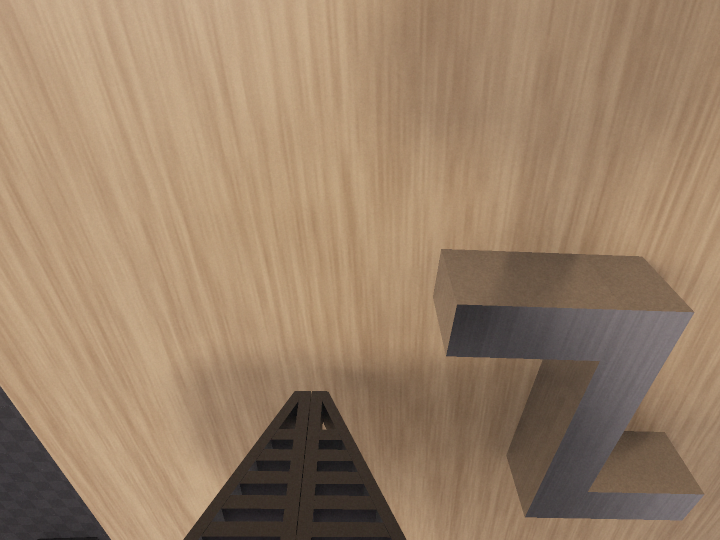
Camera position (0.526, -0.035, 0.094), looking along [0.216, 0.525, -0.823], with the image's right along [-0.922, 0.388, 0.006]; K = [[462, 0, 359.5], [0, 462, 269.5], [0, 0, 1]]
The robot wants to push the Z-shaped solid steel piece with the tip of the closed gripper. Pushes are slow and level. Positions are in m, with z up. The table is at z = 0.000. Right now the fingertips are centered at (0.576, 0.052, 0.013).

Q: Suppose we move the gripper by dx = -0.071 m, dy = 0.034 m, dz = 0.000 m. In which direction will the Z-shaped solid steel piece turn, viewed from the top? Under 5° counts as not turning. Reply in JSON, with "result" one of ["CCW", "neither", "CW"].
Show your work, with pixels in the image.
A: The push goes from (312, 401) to (603, 410).
In the image, it goes mostly right.
The center of mass is at (576, 401). Projected to the push's height, it's at (580, 408).
The push's line passes through the center of mass.
Pushing right, through the center of mass, slides it with almost no turn.
Answer: {"result": "neither"}
